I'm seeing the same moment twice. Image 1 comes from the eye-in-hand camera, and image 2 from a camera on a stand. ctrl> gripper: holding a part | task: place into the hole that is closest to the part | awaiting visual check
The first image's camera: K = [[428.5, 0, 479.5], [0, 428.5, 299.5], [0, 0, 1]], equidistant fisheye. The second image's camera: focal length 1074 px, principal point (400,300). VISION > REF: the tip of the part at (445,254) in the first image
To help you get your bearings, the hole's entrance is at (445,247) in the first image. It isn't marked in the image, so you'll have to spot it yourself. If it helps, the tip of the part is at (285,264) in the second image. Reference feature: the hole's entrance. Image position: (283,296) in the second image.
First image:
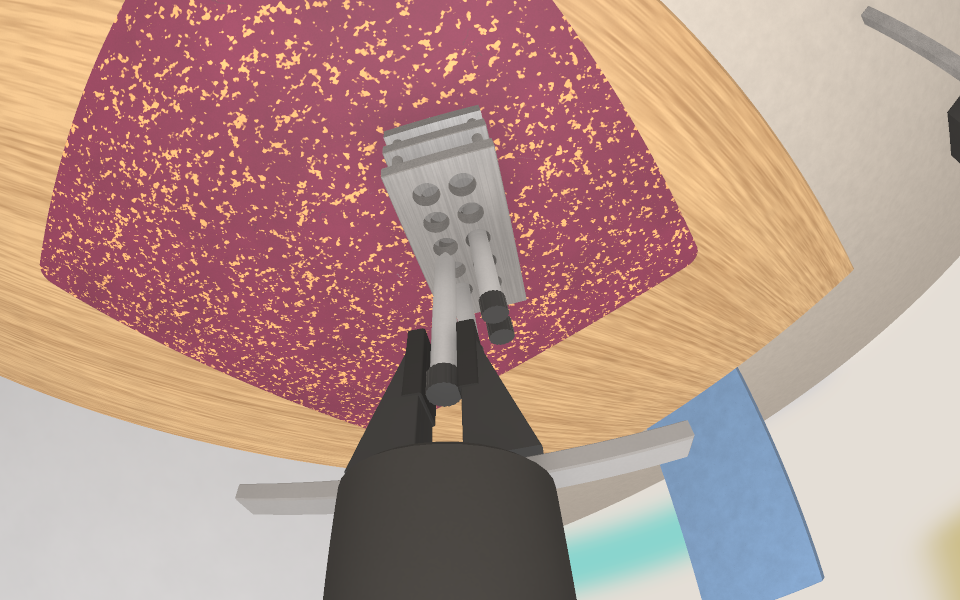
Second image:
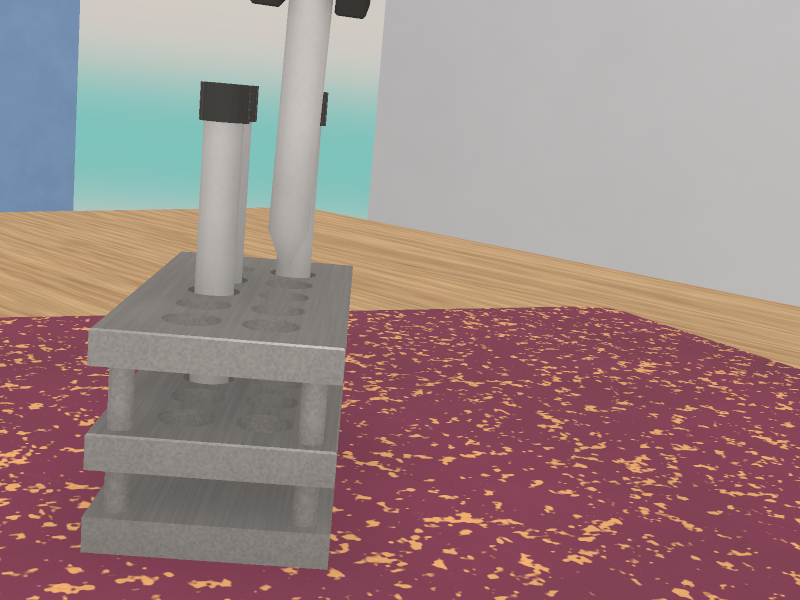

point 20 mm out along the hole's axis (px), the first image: (449,276)
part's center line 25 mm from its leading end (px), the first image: (444,284)
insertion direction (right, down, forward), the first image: [-0.15, -0.74, 0.65]
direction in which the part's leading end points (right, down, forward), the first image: [-0.06, -0.58, 0.81]
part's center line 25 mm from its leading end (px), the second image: (295,160)
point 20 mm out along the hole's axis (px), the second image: (289,211)
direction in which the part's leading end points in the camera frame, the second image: [-0.13, 0.90, 0.41]
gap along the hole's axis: 8.1 mm
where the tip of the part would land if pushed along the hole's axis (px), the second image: (282,298)
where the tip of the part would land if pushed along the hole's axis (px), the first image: (443,242)

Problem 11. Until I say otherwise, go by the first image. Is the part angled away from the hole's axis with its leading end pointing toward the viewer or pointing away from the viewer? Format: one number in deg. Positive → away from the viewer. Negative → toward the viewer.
13.0

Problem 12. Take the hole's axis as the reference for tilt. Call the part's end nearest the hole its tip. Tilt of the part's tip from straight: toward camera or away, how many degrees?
Away, 13.0°

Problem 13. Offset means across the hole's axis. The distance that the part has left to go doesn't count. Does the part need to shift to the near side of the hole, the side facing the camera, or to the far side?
far

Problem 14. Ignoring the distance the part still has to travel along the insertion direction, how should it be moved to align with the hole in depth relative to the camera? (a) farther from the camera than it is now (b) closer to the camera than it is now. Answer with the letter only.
a

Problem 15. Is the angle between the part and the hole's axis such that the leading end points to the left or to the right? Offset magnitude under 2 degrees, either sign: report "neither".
right

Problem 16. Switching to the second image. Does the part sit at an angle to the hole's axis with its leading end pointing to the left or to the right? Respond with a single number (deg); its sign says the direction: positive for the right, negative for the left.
-1.4

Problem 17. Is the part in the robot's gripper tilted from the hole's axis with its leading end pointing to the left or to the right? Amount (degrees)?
1.4 degrees left

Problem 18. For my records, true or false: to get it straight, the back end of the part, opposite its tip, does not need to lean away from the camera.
False

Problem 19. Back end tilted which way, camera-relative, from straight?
Toward the camera.
